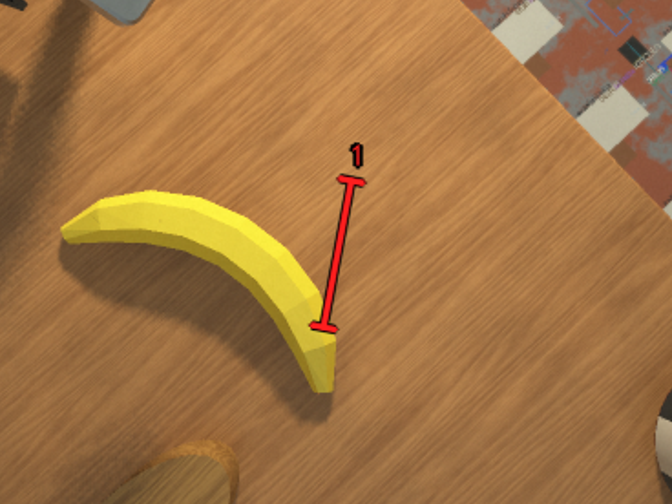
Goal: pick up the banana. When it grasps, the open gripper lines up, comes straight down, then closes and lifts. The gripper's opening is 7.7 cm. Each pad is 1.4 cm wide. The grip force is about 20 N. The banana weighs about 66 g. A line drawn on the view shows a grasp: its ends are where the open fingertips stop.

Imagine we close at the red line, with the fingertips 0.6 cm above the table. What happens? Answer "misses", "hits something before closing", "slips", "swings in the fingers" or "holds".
hits something before closing
